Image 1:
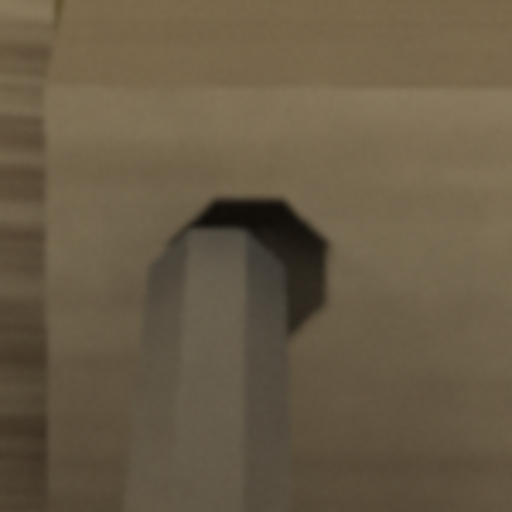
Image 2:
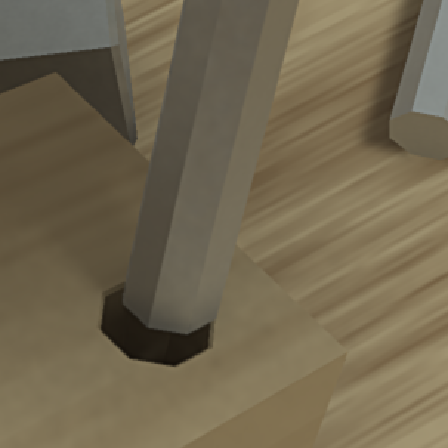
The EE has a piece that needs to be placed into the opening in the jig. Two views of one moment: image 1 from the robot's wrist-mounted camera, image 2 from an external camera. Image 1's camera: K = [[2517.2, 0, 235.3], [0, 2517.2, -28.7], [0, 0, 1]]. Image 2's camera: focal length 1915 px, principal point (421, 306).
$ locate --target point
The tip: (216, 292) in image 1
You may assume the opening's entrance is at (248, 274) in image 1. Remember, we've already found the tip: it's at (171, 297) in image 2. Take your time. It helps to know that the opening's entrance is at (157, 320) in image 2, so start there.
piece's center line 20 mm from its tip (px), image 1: (212, 415)
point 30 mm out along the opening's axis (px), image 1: (255, 448)
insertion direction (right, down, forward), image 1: [-0.01, -0.25, 0.97]
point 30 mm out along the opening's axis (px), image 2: (210, 112)
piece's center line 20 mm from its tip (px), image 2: (203, 157)
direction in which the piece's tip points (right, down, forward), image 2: [-0.25, 0.70, 0.67]
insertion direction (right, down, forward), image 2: [-0.27, 0.67, 0.70]
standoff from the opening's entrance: 1.4 mm
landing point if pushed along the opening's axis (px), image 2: (168, 306)
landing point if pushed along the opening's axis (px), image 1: (216, 285)
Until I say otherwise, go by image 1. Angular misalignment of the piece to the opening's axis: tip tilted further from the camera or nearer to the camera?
nearer
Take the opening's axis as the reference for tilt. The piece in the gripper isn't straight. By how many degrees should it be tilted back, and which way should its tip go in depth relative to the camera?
2°, tip away from the camera
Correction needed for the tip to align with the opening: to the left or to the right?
right
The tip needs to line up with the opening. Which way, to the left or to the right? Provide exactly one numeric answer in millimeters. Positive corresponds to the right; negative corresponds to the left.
2.4
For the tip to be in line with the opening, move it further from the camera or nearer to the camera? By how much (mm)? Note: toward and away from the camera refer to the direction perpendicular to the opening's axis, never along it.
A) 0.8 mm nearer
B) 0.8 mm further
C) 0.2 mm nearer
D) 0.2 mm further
A
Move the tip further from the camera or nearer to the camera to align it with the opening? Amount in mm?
0.8 mm nearer
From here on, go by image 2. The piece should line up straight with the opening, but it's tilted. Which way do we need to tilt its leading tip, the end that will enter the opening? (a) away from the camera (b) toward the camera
a
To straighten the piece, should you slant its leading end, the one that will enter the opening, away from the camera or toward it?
away
